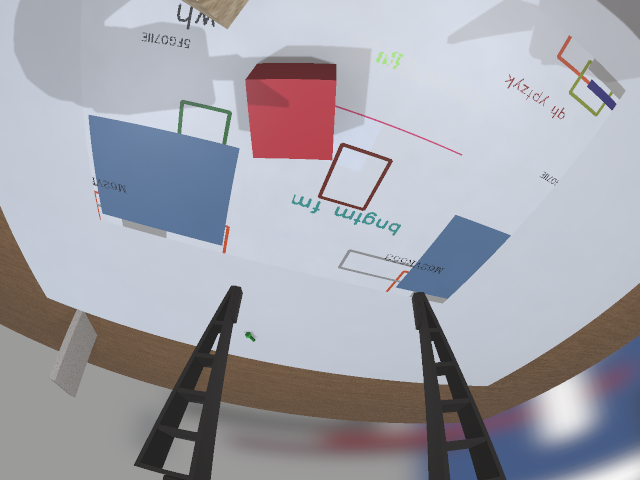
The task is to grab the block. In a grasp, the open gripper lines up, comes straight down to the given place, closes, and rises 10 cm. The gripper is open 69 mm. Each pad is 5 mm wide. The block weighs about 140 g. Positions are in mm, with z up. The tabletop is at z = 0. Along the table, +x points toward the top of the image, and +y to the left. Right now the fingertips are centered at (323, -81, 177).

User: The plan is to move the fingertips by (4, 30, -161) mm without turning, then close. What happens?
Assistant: It's held firmly, and lifts cleanly.

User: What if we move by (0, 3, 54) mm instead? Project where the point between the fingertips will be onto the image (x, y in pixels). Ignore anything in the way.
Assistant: (313, 431)

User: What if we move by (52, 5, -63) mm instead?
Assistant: (321, 101)

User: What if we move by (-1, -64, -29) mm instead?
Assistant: (462, 246)

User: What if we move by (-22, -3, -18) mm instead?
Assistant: (333, 287)

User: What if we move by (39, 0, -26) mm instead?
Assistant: (330, 173)

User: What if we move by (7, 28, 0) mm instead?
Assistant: (253, 280)

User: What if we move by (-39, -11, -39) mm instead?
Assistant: (347, 275)
